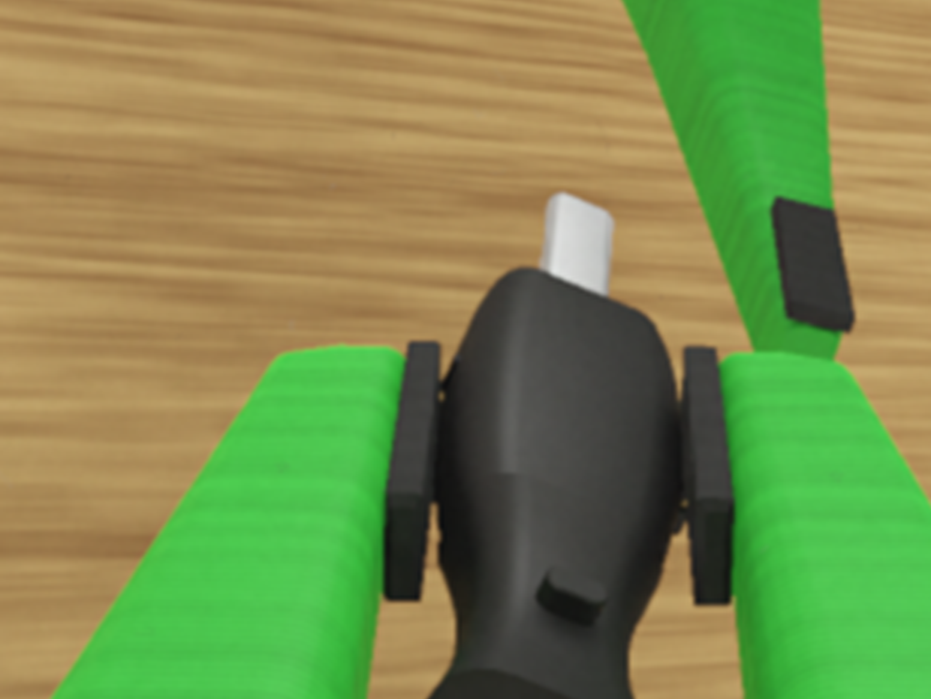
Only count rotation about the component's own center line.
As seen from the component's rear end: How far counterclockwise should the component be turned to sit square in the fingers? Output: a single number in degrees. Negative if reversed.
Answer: 23
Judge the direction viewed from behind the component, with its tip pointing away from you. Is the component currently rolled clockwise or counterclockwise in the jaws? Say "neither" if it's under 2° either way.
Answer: clockwise
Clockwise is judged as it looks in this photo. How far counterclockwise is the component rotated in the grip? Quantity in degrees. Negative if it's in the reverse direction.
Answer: -23
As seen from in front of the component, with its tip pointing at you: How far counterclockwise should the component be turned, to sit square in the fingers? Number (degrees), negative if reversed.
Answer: -23
